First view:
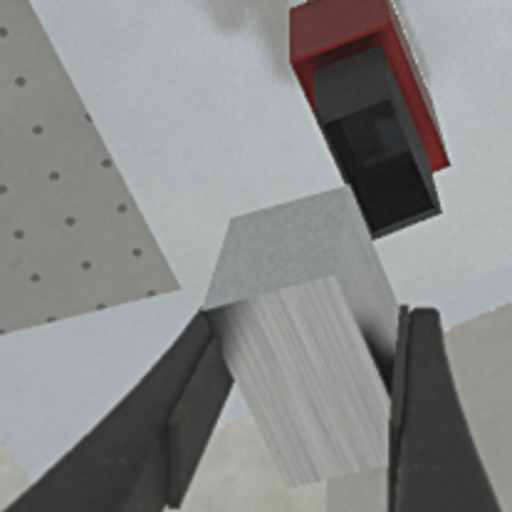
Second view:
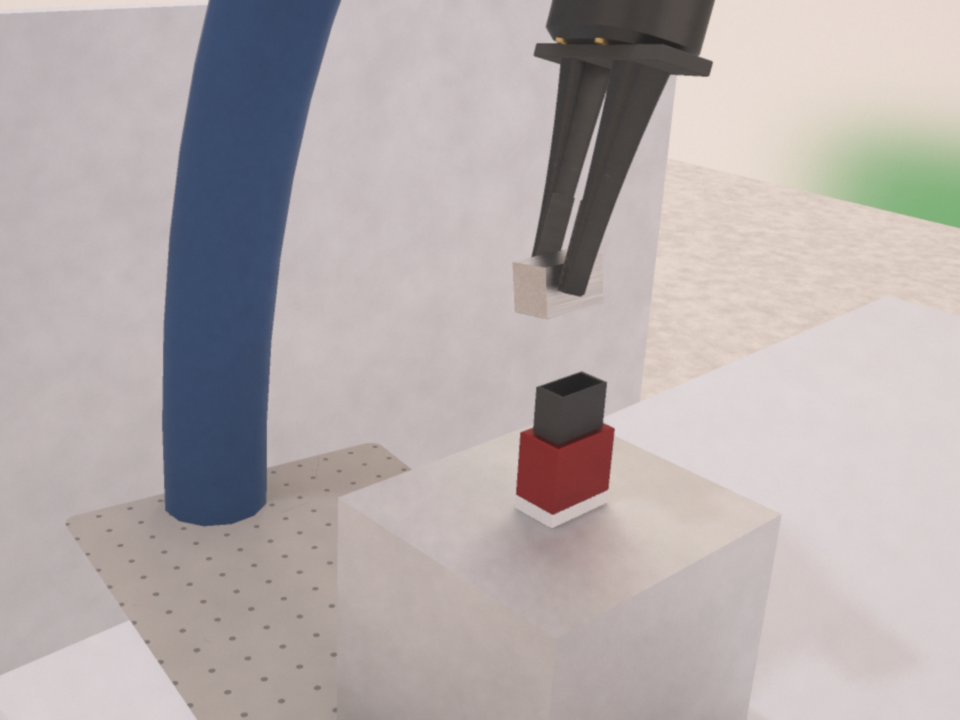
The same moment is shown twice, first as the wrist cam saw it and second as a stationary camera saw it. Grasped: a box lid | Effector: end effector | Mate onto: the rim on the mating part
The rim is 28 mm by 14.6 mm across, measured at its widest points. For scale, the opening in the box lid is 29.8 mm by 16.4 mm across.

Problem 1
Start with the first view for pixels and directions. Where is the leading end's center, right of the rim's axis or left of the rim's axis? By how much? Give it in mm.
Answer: left, 11 mm

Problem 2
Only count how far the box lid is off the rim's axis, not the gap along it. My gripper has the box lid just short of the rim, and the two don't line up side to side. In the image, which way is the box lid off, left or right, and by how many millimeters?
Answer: Left, 11 mm

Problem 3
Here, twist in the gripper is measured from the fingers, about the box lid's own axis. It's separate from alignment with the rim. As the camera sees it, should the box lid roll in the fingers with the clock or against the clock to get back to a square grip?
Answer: with the clock

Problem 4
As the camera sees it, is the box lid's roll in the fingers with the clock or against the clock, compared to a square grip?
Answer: against the clock

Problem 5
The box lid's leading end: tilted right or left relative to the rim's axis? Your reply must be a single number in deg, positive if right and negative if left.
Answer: +8

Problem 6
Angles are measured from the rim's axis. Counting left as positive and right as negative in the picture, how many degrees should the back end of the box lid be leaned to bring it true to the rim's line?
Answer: -8°

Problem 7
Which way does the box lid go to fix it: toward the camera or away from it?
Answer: Toward the camera, 2 mm.

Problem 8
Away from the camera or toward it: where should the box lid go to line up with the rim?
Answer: Toward it

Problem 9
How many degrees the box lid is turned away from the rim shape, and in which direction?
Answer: 2° clockwise

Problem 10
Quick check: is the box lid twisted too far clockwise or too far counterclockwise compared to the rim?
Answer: clockwise

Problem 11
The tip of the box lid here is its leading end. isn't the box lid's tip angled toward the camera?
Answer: yes

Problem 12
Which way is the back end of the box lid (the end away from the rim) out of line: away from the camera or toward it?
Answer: Away from the camera
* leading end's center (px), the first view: (326, 285)
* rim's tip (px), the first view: (380, 166)
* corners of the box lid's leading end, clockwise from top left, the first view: (231, 216), (349, 183), (417, 350), (306, 379)
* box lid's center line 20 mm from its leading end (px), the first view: (312, 379)
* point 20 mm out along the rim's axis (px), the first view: (389, 226)
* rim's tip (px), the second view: (572, 384)
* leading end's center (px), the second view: (559, 308)
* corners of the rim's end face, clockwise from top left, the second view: (536, 386), (581, 371), (607, 382), (561, 398)
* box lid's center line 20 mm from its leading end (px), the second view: (557, 260)
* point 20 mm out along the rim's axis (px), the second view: (576, 340)
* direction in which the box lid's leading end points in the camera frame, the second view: [0.05, 0.96, 0.29]
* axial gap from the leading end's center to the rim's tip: 30 mm
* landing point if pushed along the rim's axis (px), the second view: (553, 375)
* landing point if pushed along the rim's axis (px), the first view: (321, 185)
